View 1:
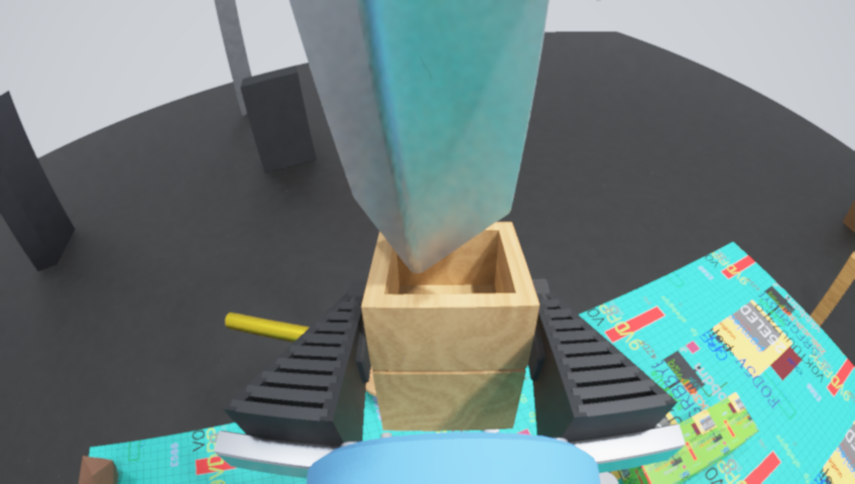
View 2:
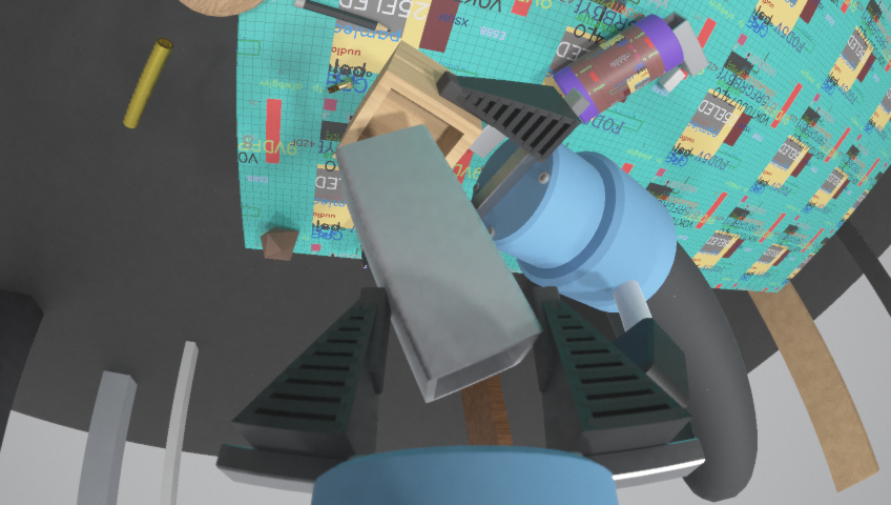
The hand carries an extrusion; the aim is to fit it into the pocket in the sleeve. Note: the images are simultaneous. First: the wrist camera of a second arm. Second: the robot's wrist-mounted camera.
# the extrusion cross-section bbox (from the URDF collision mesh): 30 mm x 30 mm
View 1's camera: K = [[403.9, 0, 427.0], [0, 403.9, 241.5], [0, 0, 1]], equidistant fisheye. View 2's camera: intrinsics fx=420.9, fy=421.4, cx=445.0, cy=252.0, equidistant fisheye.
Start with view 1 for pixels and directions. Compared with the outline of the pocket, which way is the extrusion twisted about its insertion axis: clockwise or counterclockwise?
It's twisted counterclockwise.
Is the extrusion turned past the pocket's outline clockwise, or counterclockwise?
counterclockwise
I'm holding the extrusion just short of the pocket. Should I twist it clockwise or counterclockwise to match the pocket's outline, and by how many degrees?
Clockwise, 35.6 degrees.
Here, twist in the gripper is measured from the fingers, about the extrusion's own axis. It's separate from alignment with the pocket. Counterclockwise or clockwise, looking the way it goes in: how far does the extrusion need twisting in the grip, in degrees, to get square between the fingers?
counterclockwise, 4.3 degrees
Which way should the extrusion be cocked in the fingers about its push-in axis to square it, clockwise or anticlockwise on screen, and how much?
anticlockwise, 4.3°
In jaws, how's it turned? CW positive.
+4.3°
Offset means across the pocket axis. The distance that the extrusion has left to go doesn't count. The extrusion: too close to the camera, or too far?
Too far
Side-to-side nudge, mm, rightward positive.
4.6 mm
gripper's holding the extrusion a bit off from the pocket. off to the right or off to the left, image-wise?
to the left
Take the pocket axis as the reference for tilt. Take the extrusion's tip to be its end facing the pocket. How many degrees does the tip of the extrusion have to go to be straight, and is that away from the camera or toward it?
30.9°, toward the camera
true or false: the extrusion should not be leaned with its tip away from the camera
true
